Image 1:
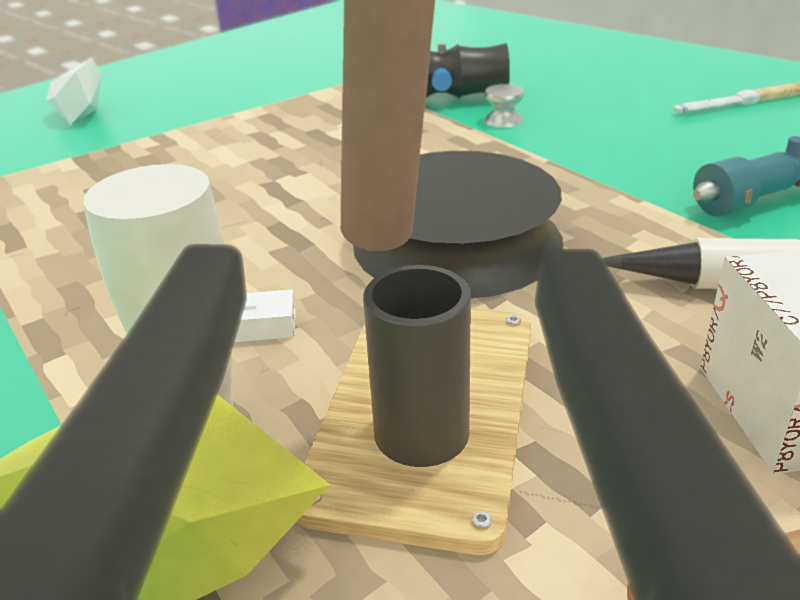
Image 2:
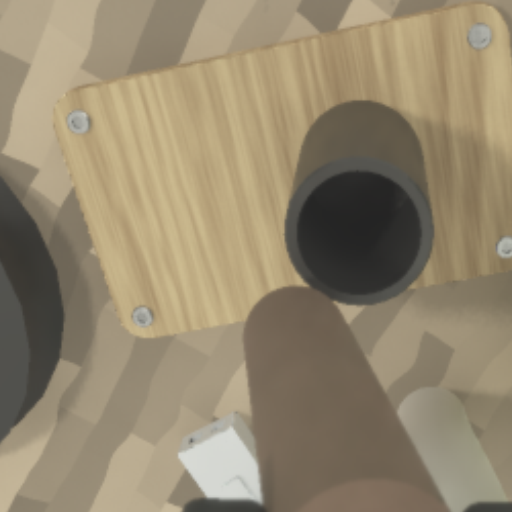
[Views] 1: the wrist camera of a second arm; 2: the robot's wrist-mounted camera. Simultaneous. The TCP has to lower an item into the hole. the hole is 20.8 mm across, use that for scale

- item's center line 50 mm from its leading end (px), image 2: (322, 421)
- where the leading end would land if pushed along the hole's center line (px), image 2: (297, 320)
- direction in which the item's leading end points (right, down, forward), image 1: [-0.06, 0.72, 0.70]

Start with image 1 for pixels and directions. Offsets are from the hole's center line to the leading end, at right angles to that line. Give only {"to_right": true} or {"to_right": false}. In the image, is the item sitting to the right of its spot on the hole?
{"to_right": false}
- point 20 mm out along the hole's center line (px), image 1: (413, 215)
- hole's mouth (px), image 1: (416, 292)
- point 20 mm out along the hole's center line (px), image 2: (357, 275)
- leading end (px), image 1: (376, 233)
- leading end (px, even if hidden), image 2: (294, 336)
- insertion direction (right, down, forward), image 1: [0.05, 0.84, 0.54]

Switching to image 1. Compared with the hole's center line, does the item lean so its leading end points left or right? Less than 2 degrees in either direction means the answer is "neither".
left

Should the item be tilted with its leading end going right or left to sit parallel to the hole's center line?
right
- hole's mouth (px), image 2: (359, 234)

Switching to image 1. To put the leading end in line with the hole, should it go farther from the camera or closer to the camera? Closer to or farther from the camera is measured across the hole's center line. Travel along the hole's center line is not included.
closer

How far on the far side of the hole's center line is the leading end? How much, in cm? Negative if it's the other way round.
1.61

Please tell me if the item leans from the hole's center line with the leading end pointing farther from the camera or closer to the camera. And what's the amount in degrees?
farther, 11 degrees

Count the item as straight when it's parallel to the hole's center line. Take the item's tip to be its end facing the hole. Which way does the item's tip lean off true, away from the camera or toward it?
Away
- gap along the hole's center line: 0.72 cm
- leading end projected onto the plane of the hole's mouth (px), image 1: (377, 258)

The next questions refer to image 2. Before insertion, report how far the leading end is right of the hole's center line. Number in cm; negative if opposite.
-0.90
